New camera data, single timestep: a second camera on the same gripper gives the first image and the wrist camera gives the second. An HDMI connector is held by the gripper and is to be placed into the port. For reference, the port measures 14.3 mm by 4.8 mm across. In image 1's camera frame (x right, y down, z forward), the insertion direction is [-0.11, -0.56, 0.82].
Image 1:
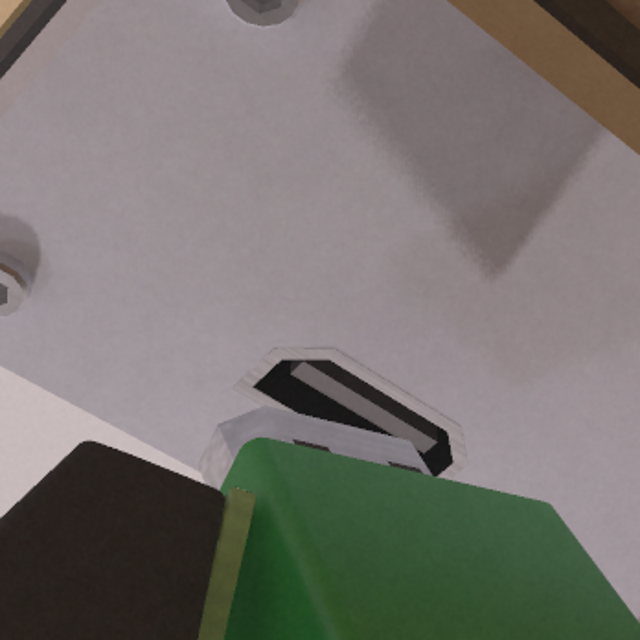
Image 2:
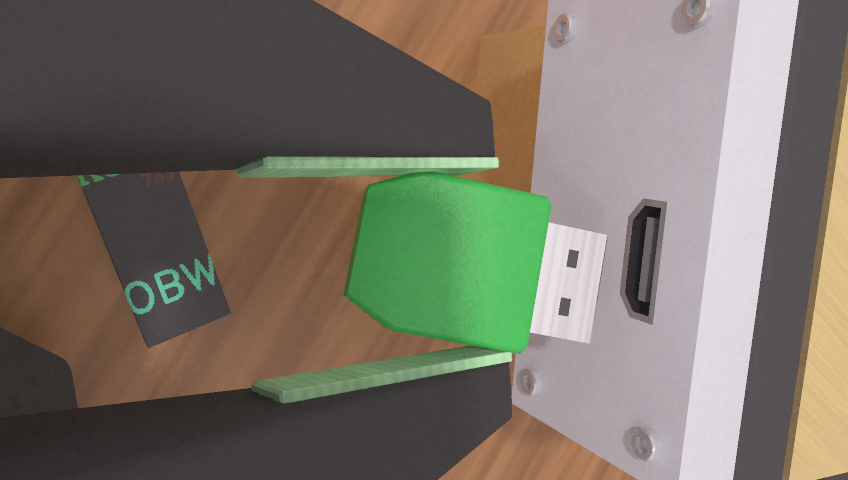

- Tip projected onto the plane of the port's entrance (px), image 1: (327, 377)
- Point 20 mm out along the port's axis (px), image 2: (517, 261)
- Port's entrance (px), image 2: (641, 259)
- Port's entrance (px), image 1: (365, 417)
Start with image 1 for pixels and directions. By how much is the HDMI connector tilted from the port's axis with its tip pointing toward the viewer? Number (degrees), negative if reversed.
-11
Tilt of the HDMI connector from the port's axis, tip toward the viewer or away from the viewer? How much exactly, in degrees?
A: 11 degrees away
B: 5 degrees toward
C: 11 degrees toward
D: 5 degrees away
A
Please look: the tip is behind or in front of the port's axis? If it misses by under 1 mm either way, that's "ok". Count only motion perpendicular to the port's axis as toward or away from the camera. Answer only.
In front
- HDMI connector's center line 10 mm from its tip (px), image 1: (376, 554)
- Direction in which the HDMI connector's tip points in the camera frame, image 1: [-0.44, -0.39, 0.81]
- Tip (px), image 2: (593, 289)
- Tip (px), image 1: (322, 453)
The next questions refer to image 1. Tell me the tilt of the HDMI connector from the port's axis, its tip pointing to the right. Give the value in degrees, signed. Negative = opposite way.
-19
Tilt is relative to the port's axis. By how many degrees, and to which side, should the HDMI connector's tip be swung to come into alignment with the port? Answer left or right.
19 degrees, right
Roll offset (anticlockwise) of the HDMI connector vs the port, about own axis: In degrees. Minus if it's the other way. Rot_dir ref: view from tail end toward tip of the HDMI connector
+11
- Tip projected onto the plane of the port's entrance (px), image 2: (631, 287)
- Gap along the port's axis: 7 mm
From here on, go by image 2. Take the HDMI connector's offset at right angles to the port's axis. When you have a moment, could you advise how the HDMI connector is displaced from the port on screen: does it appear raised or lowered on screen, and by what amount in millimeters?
Lowered, 4 mm
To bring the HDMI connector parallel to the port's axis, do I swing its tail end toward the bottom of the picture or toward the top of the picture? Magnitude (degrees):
13 degrees down
